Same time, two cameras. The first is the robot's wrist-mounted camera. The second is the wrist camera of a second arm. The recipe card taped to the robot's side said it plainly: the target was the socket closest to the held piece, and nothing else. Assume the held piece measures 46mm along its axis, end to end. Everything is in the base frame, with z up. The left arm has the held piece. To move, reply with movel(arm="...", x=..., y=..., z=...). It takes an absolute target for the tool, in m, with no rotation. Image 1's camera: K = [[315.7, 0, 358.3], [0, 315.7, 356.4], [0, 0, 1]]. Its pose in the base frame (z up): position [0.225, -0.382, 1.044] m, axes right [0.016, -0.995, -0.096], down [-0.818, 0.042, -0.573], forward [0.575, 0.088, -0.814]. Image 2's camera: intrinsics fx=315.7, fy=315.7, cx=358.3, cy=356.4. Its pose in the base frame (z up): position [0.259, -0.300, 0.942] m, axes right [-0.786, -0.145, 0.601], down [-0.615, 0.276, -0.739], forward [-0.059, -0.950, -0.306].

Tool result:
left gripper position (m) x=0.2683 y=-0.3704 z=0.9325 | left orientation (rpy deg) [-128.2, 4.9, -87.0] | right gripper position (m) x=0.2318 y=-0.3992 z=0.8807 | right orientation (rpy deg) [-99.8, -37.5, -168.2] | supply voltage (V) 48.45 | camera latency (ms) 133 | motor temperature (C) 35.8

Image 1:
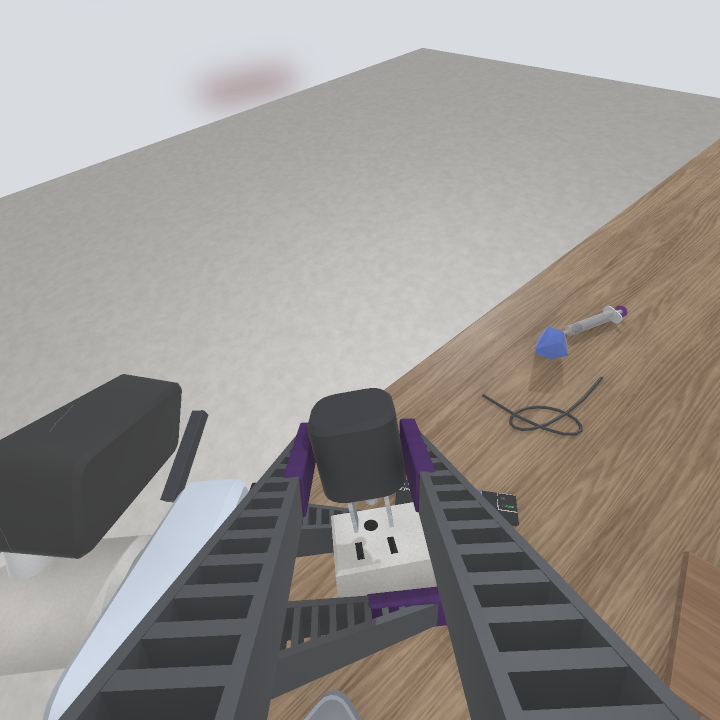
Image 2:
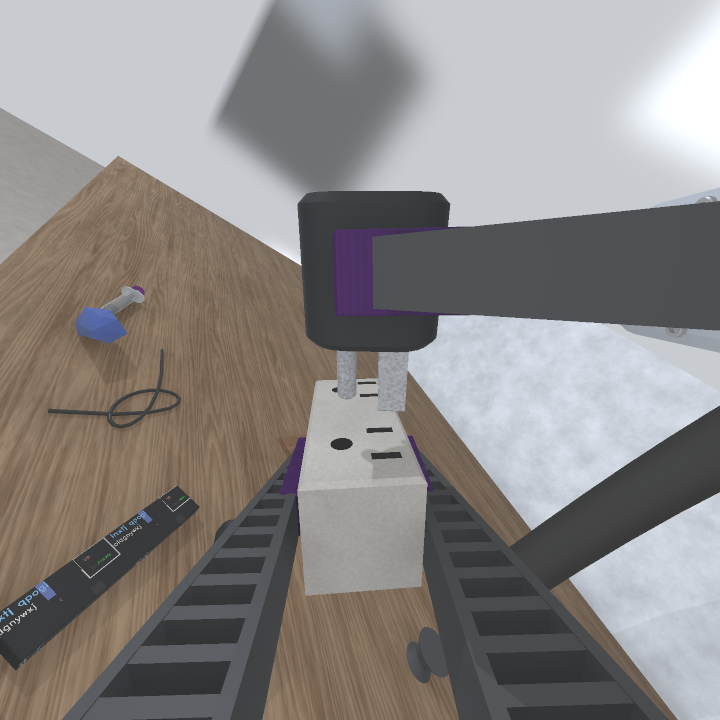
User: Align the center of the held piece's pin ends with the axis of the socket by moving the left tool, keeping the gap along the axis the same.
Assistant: movel(arm="left", x=0.2696, y=-0.3700, z=0.9315)
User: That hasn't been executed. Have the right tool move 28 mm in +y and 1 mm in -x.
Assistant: movel(arm="right", x=0.2308, y=-0.3712, z=0.8807)
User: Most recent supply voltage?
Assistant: 48.45 V
